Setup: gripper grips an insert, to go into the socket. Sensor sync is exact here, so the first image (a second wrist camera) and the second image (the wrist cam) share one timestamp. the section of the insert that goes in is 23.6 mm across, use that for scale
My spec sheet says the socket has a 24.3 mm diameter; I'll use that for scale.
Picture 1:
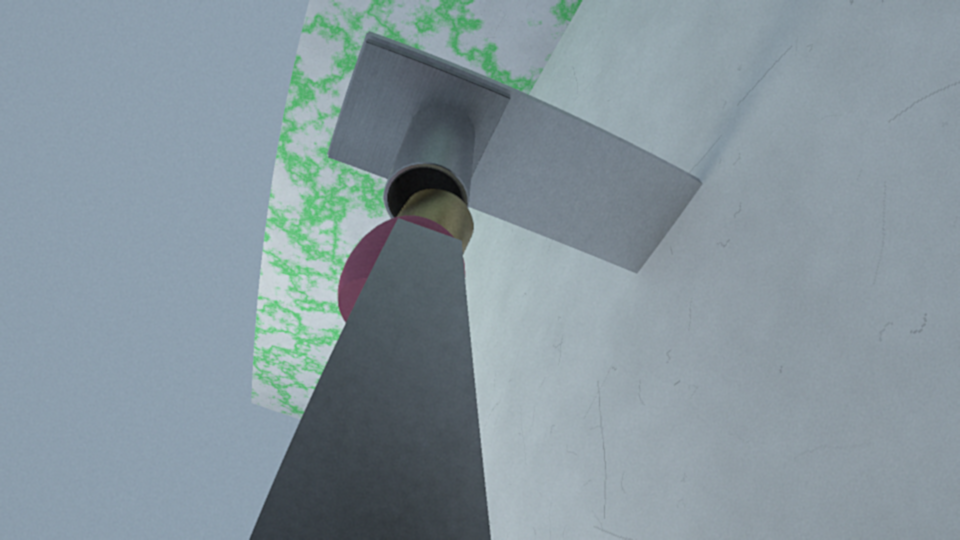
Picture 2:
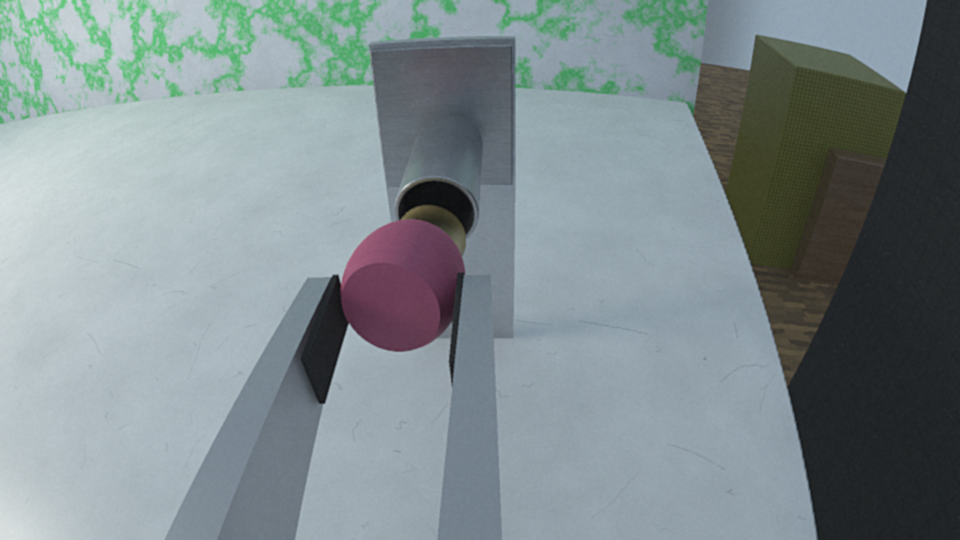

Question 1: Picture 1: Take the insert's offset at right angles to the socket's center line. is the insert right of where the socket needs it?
yes

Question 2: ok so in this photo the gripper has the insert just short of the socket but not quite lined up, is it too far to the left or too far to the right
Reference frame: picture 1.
too far to the right

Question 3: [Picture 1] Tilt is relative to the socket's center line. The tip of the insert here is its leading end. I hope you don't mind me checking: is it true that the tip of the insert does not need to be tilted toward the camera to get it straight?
Yes

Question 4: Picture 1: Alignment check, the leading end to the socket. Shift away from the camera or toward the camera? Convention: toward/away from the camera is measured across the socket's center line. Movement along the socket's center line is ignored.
Toward

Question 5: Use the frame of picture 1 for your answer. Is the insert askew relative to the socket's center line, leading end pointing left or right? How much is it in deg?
Right, 12.4°
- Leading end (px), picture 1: (439, 219)
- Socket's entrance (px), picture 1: (425, 201)
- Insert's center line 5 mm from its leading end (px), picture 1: (434, 227)
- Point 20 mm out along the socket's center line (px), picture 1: (417, 235)
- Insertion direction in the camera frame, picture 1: [0.02, -0.61, 0.79]
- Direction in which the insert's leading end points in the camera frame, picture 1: [0.25, -0.61, 0.75]
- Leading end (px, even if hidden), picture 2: (431, 237)
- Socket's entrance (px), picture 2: (436, 214)
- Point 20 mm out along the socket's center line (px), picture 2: (429, 249)
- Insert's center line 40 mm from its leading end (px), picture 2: (397, 296)
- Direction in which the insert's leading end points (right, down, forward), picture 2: [0.14, -0.44, 0.89]
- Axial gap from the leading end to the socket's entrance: 5 mm
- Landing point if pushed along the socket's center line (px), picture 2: (433, 229)
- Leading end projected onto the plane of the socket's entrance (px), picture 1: (441, 211)

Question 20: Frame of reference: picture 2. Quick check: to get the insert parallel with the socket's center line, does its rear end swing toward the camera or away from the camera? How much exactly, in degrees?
Away, 9.6°

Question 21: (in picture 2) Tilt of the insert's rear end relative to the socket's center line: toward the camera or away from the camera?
Toward

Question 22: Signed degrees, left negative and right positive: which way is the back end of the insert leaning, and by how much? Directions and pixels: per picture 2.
-8.9°

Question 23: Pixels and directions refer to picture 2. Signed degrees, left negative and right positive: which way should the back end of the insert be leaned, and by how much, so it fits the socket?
+8.9°
